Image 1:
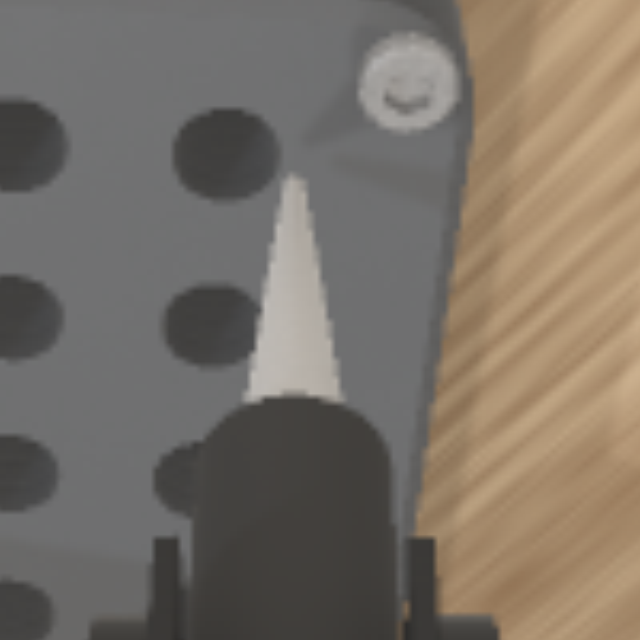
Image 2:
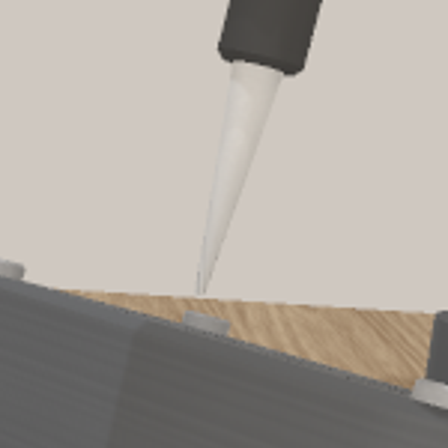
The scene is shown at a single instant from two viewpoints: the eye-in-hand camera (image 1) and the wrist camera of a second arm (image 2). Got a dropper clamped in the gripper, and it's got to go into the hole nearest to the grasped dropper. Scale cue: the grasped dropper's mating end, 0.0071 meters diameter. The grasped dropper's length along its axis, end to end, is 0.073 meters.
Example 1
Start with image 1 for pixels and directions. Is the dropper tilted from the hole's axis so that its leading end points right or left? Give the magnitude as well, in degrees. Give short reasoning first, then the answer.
Leading end at (293, 184)
30 mm back along its center line: (293, 456)
If it were straight, that would be at (314, 454)
The difference has a component of 21.0 px left
At about 16.26 px/mm, that's 21.0 / 16.26 = 1.3 mm
Its tail end leans asin(1.3 / 30) = 2° that way, so its leading end points right
Answer: Right, 2°
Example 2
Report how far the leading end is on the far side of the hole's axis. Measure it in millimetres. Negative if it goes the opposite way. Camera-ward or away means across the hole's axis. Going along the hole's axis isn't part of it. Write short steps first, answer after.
Image 1: leading end at (293, 184), hole at (226, 155)
Image 2: leading end at (199, 294), hole at (167, 320)
Let g be the gap along the axis, d the offset away from image 1's camera, and s the offset to the right in image 1
s ≈ 4.7 mm
In image 1 it looks 2.2 mm out along the axis: 0.54 g + 0.84 d - 0.02 s = 2.2
In image 2 it looks 4.5 mm out along the axis: 1.0 g - 0.01 d + 0.01 s = 4.5
Solving: g = 4.5 mm, d = -0.1 mm
Answer: -0.1
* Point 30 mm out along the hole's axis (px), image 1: (237, 415)
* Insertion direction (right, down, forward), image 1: [-0.04, -0.65, 0.76]
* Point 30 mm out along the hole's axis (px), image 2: (231, 98)
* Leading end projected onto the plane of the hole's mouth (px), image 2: (189, 326)
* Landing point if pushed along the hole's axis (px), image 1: (291, 150)
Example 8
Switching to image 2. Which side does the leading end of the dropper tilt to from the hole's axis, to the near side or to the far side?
Far side
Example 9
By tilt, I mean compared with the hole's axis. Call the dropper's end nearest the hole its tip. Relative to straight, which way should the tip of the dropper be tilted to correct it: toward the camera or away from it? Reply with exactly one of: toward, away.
toward
